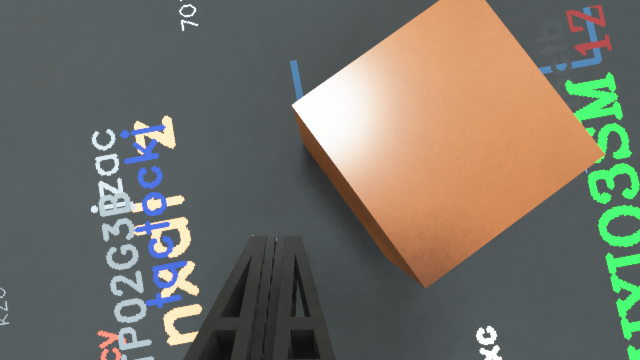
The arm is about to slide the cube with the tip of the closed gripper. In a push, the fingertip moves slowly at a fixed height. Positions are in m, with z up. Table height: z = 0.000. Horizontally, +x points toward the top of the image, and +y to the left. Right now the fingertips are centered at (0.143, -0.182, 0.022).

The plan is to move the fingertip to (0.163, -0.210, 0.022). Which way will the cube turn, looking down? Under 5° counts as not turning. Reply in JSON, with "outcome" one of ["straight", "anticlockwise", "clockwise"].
{"outcome": "straight"}

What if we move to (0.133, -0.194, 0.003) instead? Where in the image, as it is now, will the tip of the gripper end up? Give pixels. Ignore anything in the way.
(324, 275)

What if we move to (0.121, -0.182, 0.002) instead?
(284, 313)
